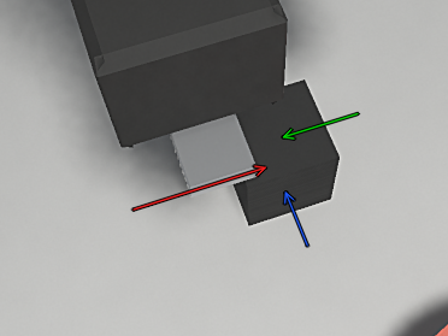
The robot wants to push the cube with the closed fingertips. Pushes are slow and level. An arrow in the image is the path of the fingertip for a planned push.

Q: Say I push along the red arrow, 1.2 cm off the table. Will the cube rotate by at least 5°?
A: No
